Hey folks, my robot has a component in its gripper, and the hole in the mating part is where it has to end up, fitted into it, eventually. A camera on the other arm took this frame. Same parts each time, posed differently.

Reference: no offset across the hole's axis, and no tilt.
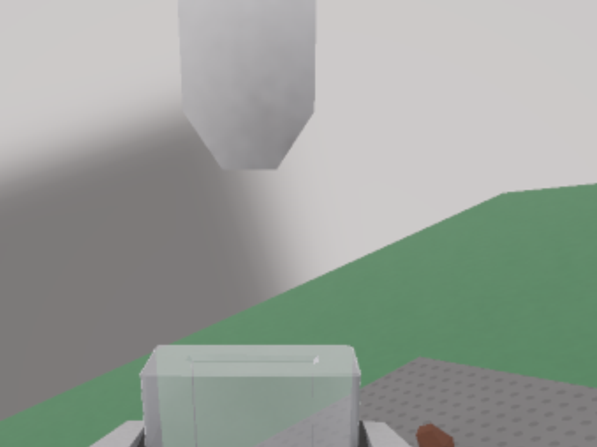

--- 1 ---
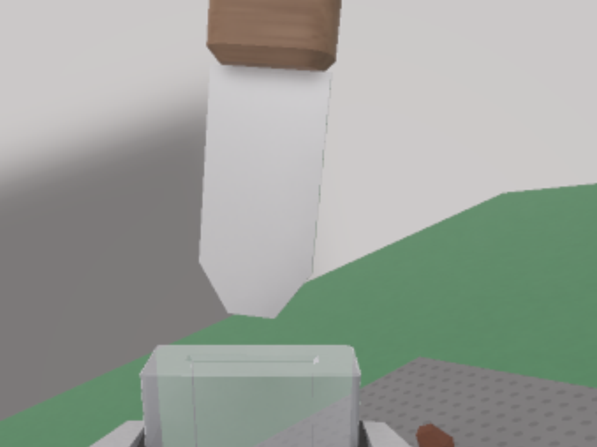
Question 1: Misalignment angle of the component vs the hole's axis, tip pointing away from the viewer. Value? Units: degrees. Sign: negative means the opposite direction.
-5
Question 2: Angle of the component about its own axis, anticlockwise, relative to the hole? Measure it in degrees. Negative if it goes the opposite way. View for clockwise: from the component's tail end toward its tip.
-11
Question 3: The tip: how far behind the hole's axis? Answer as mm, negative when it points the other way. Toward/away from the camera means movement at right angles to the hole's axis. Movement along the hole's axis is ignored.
+6.1
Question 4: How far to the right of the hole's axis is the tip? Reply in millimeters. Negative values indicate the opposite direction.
-0.1

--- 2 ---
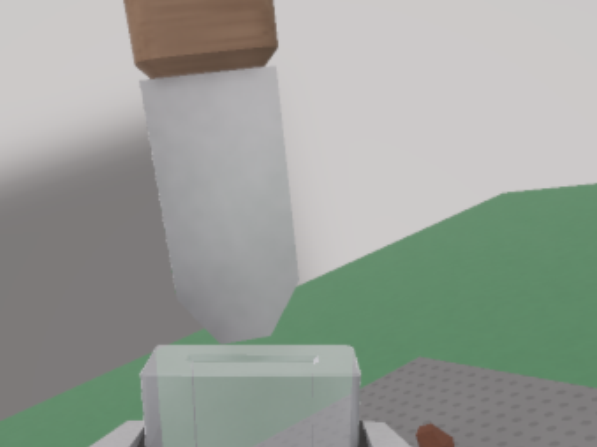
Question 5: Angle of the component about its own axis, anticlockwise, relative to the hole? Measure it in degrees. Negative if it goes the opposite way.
+13
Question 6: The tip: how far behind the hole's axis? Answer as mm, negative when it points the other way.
-3.5
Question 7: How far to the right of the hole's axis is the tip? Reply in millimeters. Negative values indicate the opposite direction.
-1.1

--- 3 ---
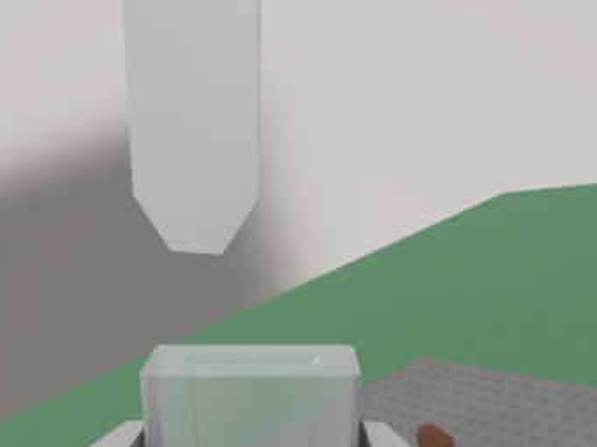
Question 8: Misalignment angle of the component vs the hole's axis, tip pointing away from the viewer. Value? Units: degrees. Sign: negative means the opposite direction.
+2
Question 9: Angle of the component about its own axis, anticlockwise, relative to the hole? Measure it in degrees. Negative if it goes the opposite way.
-13
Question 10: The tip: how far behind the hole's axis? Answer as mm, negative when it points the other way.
-2.3
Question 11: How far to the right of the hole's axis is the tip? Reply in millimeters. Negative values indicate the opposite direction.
-8.3

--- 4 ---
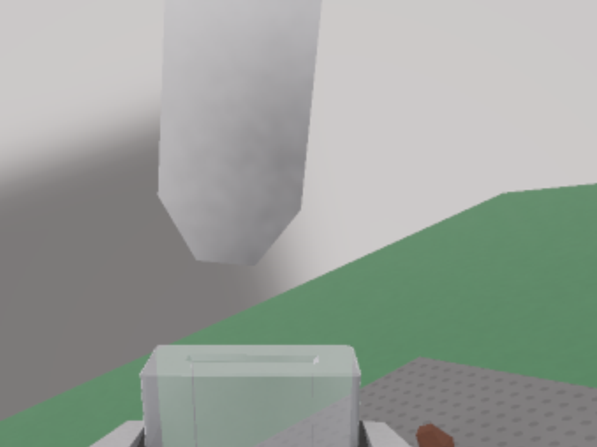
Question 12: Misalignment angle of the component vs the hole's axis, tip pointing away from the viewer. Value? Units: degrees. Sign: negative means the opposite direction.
-1
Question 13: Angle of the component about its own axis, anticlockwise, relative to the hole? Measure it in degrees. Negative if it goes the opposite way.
0
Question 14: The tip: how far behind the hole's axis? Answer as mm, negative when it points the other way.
-13.7
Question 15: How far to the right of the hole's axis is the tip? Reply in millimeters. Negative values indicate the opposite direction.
-3.7

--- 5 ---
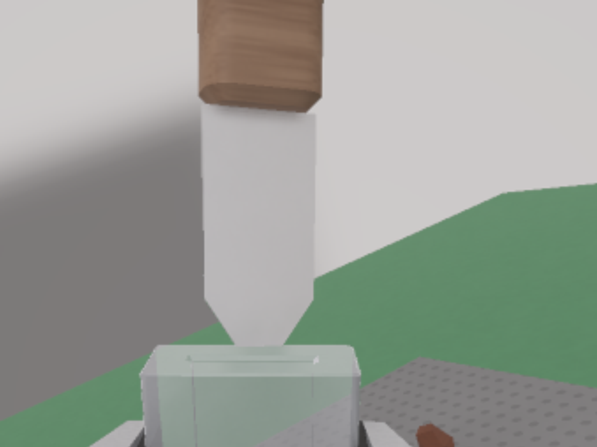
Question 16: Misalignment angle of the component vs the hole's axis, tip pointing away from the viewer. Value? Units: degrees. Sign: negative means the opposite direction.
-13
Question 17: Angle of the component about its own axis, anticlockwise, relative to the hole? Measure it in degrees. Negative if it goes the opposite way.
+18
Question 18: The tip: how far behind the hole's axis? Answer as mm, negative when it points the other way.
+5.3
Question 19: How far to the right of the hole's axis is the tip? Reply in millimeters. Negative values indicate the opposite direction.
+1.1

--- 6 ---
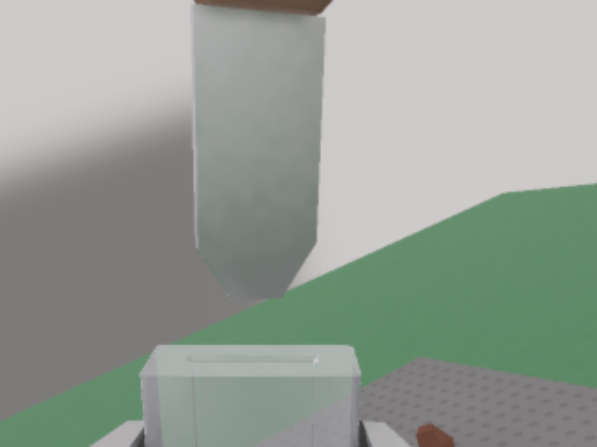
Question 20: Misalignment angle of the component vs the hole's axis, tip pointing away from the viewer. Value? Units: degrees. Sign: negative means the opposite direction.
0
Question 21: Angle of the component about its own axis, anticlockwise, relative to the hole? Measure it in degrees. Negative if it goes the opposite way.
+27
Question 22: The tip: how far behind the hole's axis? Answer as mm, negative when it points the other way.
-6.1
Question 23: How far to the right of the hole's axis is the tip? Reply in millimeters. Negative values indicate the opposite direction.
+0.9
